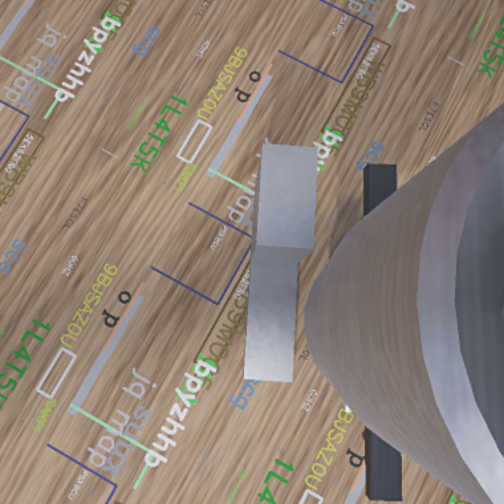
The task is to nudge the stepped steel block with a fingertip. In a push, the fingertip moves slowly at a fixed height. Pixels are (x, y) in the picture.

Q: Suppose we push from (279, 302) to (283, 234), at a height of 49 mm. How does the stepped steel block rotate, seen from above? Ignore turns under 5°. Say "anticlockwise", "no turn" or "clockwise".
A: no turn
